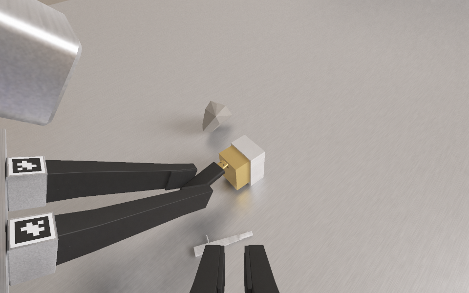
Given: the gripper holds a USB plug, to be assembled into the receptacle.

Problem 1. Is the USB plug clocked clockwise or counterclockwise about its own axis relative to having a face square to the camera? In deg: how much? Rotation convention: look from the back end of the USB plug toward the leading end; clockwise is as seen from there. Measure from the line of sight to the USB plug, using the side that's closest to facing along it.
Hard to tell from this view: somewhere between 9 deg counterclockwise and 59 deg counterclockwise. I'd look again from closer, or from another side.

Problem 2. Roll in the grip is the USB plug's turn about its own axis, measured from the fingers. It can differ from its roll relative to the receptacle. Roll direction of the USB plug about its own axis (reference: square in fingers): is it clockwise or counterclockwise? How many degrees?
Unclear from this view: somewhere between 19 deg clockwise and 31 deg counterclockwise. A closer look or another angle would help.

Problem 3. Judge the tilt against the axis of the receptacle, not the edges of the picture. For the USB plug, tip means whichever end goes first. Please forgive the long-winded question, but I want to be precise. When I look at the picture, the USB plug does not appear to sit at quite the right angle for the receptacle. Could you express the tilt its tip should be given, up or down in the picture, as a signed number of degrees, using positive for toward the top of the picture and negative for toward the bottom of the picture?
-7°

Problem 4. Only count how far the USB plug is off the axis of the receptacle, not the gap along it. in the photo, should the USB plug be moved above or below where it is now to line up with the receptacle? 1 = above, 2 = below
2

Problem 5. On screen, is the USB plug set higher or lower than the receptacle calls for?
higher

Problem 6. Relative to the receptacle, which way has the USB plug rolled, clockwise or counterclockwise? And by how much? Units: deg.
Can't tell exactly from this view: probably between 37 deg clockwise and 12 deg counterclockwise. I'd look again from closer, or from another side.

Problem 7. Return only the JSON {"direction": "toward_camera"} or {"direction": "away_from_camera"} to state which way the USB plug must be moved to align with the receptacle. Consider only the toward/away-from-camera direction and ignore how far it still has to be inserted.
{"direction": "away_from_camera"}

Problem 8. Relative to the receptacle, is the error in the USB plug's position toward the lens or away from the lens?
Toward the lens
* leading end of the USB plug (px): [225, 162]
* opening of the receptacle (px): [225, 165]
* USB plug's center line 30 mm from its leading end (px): [198, 184]
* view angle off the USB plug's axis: 70 deg
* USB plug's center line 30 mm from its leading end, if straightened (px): [196, 180]
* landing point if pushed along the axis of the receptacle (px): [227, 161]
